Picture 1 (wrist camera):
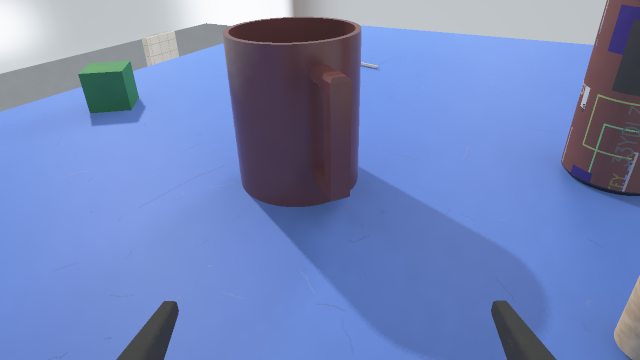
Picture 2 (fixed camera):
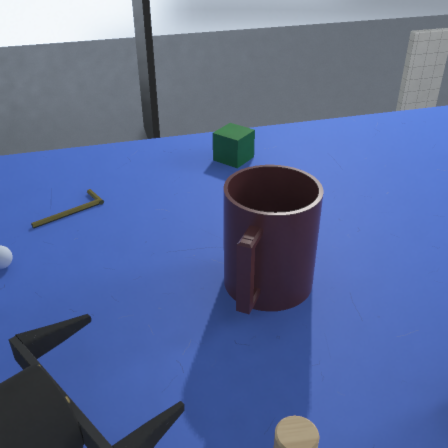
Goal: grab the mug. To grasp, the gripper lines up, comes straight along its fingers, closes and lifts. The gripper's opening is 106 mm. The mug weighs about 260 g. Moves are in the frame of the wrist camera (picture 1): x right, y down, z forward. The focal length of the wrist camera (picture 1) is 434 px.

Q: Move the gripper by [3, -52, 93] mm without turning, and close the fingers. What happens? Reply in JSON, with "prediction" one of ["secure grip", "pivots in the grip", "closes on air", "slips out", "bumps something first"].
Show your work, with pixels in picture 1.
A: Open fingertips: [238, 164] and [431, 162]
Their height above the table: 43 mm
Way in: clear.
The fingers overlap it by 2 mm from their tips.
They meet a corner or a slope.
That's too steep for friction to hold.
Answer: {"prediction": "slips out"}
